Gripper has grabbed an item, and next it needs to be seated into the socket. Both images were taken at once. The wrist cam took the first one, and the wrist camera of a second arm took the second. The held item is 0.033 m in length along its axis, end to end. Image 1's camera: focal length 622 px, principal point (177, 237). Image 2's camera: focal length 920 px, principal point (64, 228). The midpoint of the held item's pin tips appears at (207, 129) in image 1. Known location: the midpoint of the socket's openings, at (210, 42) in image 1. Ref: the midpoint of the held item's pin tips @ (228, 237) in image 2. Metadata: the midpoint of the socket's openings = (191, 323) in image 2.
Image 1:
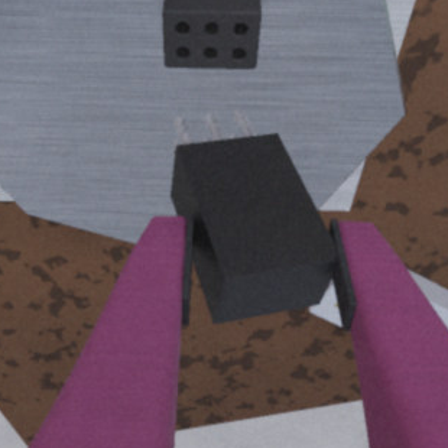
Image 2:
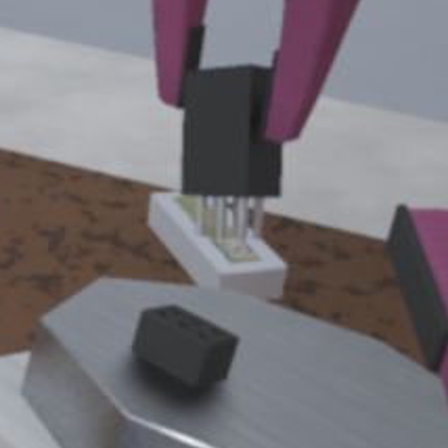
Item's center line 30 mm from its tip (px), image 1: (268, 275)
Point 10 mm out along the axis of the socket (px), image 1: (209, 77)
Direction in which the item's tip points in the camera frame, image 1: [-0.25, -0.77, 0.59]
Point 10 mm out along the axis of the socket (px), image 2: (205, 276)
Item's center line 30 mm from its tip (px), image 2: (233, 85)
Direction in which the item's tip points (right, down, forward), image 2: [-0.02, 1.00, 0.05]
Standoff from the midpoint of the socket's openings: 18.1 mm
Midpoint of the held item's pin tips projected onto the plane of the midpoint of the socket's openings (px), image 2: (203, 321)
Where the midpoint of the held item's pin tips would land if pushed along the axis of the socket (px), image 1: (209, 62)
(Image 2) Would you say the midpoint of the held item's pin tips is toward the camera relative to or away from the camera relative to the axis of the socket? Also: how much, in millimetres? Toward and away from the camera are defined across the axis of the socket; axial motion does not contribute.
Away, 3.7 mm
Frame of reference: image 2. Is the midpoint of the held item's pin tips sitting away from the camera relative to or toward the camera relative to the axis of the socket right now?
Away
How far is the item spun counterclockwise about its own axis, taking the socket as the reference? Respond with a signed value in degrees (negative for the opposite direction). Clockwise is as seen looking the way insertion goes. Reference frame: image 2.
-6
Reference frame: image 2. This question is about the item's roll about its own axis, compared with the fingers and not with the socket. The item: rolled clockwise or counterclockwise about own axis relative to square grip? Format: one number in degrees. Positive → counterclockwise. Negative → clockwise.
-6
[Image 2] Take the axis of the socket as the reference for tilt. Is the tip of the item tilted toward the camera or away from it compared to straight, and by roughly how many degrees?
Toward the camera, 9°
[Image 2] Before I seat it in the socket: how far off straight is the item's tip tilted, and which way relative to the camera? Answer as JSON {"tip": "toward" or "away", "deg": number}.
{"tip": "toward", "deg": 9}
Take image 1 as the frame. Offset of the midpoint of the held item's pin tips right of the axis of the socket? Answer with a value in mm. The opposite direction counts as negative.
-0.1
